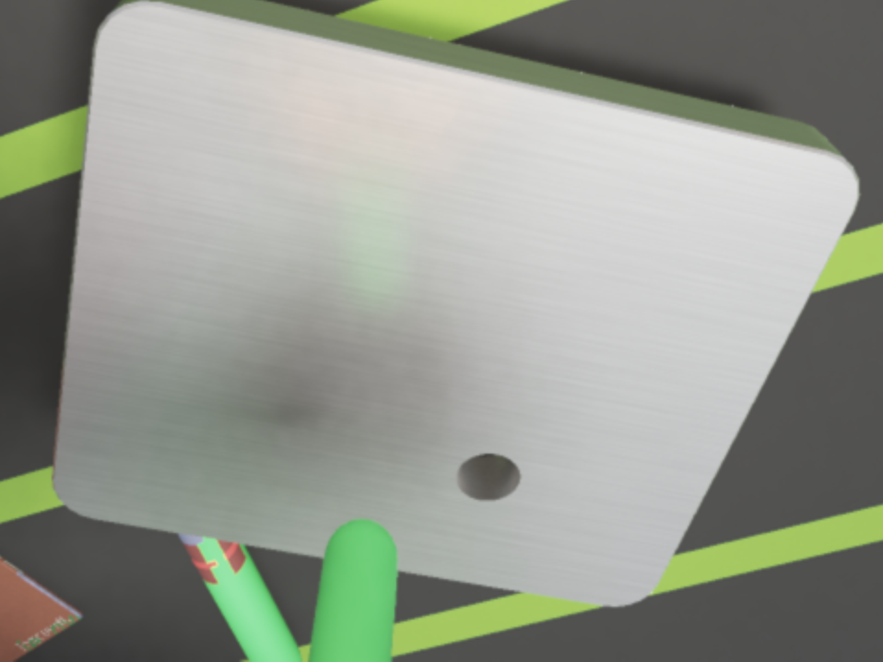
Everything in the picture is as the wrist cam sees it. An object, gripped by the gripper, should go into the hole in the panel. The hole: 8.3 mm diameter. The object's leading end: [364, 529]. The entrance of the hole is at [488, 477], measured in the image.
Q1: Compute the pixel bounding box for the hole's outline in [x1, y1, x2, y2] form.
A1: [456, 453, 520, 500]
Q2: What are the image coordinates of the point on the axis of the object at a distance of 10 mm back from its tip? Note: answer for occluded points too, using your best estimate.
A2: [354, 615]
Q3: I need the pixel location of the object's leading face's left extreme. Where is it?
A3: [348, 529]
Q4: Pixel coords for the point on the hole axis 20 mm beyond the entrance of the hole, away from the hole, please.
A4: [503, 625]
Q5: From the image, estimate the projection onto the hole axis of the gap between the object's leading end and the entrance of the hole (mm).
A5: 17 mm
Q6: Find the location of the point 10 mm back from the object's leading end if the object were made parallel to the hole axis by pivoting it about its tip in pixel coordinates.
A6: [359, 617]
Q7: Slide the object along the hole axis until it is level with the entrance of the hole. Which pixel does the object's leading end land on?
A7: [370, 413]
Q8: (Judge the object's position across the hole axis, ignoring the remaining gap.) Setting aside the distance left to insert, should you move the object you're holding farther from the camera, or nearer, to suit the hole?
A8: Farther
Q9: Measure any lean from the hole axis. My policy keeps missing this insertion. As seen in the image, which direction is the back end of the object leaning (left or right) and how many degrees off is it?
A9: Left, 3 degrees
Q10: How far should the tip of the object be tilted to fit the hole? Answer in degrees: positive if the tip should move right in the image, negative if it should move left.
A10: -3°
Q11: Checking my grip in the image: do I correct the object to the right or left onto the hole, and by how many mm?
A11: Right, 15 mm
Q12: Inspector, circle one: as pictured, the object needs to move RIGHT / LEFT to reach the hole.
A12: Right
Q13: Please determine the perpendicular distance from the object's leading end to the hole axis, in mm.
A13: 18 mm
